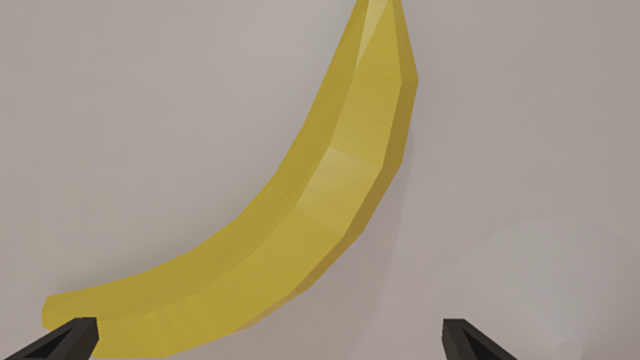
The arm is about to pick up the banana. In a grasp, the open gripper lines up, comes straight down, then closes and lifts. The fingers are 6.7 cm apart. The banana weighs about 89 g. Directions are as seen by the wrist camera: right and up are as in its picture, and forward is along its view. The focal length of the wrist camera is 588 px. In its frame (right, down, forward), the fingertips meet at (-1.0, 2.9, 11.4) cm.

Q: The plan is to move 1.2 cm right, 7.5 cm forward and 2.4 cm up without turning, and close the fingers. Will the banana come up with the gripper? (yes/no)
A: yes
